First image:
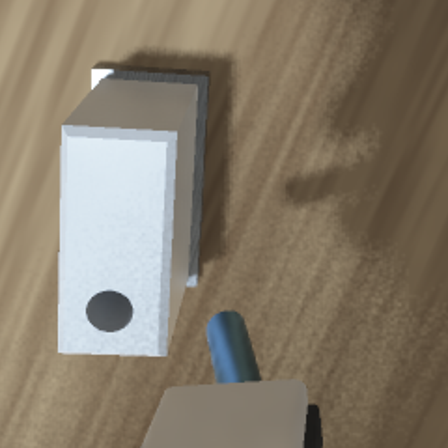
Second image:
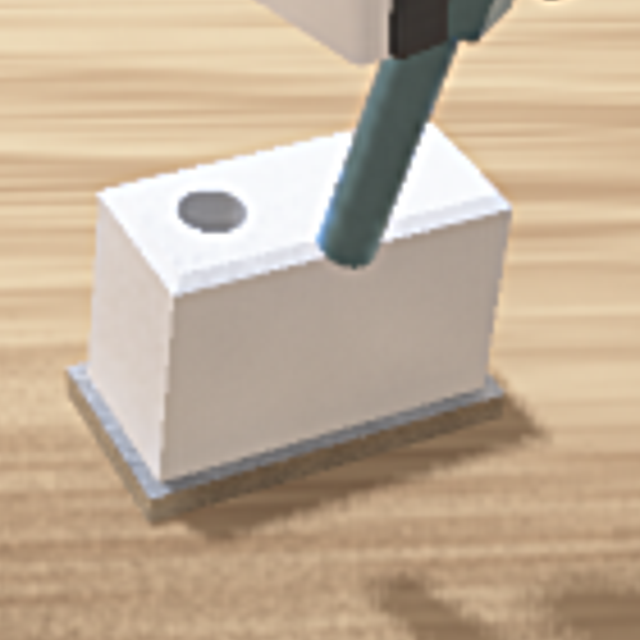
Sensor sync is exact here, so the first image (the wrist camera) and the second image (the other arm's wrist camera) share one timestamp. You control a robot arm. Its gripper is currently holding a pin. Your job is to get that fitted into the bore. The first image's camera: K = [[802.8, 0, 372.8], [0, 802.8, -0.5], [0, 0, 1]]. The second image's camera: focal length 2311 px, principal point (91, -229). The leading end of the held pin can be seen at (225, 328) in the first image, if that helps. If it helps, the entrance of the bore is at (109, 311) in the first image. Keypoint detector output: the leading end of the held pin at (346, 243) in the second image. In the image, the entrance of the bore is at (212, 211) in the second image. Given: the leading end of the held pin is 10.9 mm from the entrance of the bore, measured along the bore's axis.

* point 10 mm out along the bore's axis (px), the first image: (96, 343)
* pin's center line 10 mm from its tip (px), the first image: (233, 360)
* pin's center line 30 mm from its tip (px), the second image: (416, 59)
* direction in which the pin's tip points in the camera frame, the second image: [-0.18, 0.78, 0.60]
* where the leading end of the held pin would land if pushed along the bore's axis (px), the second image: (337, 318)
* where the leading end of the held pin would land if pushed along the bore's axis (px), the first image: (231, 295)
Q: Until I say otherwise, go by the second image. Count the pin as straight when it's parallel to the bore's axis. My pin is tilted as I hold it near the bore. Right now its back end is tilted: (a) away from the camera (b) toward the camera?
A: b
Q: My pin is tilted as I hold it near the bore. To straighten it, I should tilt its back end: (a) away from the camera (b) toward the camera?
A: a
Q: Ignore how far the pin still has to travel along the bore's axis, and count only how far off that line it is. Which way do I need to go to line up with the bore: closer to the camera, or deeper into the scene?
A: Deeper into the scene.
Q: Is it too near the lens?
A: Yes
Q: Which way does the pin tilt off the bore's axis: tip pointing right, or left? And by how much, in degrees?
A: left, 9.1°
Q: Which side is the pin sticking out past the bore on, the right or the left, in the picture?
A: right
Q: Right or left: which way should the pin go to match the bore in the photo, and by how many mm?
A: Left, 16.3 mm
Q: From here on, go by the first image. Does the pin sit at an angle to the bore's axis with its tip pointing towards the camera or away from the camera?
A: away
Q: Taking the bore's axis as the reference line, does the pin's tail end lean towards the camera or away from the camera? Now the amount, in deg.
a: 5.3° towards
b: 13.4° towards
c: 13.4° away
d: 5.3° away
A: a
